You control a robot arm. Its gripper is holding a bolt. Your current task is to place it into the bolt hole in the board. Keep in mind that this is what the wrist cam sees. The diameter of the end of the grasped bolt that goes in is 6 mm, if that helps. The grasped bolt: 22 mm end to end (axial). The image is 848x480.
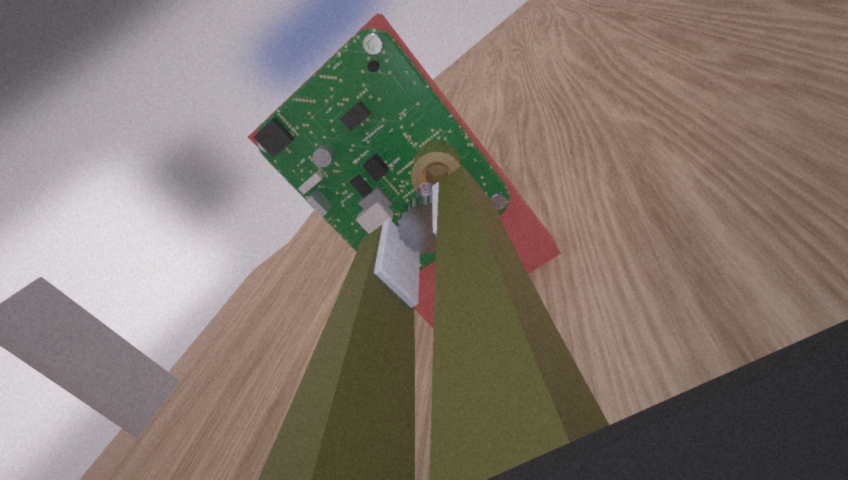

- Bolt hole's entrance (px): (436, 177)
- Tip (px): (427, 191)
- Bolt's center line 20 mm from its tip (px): (426, 225)
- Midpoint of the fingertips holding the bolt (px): (425, 219)
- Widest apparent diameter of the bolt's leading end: 20 px
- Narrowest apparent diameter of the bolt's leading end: 18 px
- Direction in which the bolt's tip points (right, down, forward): [0.01, -0.51, 0.86]
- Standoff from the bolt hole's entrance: 12 mm
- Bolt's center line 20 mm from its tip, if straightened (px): (424, 218)
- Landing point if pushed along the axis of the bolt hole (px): (428, 178)
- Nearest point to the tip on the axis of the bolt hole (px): (436, 189)
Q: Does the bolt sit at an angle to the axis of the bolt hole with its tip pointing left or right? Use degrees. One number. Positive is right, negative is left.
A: -2
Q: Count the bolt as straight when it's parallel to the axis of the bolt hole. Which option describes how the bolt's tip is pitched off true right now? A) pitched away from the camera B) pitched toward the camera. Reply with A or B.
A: B
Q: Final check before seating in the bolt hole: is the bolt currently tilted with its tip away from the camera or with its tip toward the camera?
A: It is tilted with its tip 5° toward the camera.
